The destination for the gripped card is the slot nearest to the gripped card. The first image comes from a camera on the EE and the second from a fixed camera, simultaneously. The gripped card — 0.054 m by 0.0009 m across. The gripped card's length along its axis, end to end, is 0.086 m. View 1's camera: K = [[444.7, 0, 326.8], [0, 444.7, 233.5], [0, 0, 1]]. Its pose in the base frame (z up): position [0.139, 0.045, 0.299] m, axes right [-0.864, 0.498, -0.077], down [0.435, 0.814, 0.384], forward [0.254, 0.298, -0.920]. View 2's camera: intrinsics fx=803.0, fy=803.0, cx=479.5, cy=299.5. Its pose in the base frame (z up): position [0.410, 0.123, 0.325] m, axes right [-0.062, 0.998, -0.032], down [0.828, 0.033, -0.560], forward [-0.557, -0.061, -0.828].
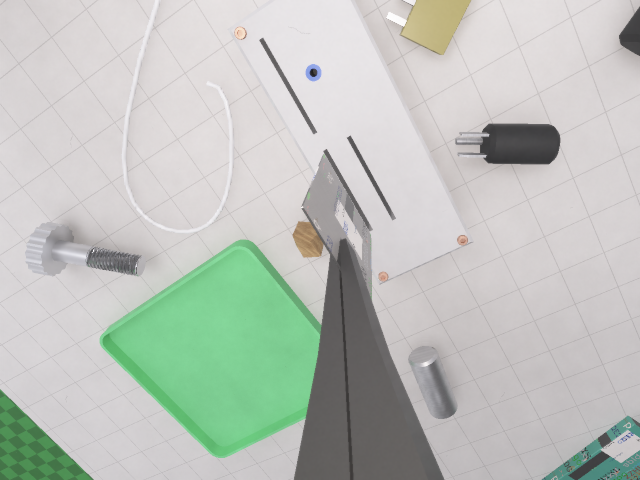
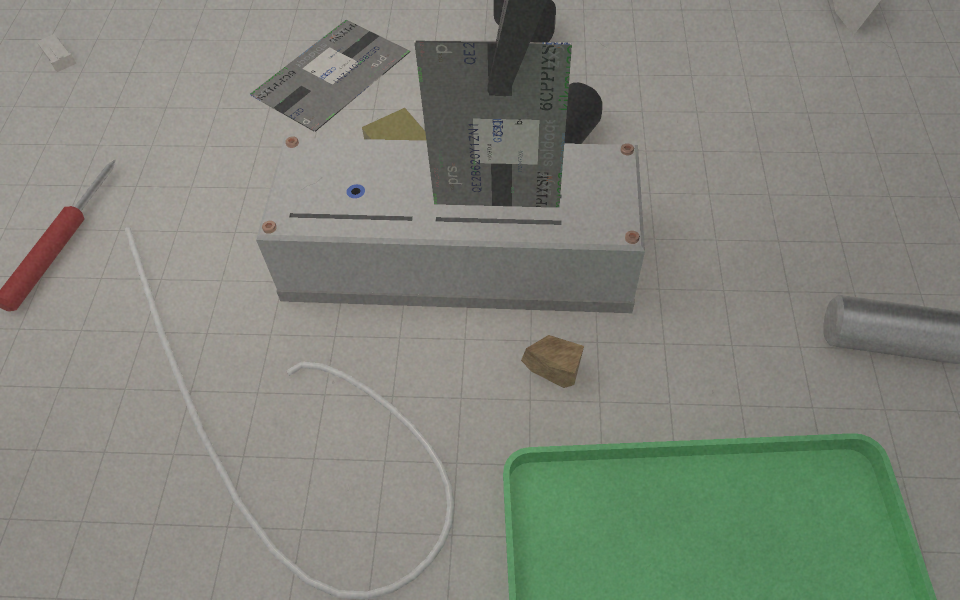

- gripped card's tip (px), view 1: (347, 196)
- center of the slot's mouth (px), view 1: (348, 191)
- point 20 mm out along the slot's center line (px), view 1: (347, 202)
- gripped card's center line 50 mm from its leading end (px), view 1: (343, 230)
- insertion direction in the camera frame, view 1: [0.08, -0.38, 0.92]
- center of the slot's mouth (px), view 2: (498, 221)
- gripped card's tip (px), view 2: (496, 205)
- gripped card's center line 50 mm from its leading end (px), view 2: (494, 119)
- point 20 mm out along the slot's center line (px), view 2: (497, 190)
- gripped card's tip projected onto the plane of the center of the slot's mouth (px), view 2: (496, 220)
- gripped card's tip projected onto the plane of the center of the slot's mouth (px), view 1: (348, 190)
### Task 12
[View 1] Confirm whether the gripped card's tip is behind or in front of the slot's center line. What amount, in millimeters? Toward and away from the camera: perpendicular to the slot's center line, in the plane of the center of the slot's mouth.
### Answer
in front, 0.6 mm
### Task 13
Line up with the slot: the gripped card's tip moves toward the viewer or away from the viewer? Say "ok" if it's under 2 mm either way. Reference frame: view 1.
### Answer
ok
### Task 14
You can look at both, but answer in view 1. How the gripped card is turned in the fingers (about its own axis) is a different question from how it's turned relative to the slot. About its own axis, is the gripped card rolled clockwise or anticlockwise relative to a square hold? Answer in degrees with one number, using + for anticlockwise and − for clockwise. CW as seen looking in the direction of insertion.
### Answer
0
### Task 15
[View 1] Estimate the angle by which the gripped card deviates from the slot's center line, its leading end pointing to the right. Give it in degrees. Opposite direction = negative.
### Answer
0
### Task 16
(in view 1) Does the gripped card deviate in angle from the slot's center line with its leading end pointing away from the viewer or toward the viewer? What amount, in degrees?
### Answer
0°
